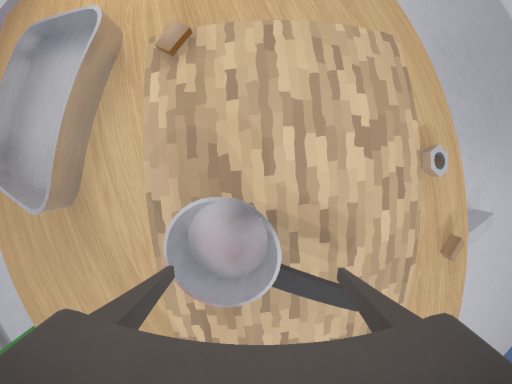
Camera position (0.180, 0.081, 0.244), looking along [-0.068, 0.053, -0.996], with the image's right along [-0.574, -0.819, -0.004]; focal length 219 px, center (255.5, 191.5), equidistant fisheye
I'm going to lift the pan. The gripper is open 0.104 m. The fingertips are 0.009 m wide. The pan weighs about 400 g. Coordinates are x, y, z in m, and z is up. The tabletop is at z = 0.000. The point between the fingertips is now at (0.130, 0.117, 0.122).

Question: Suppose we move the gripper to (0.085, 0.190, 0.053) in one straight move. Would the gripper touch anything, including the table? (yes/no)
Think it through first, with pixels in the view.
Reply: Path of the gripper's tip: (255, 276) to (222, 311)
Height above the table: 0.122 m to 0.053 m
Nothing is in the way.
Answer: no
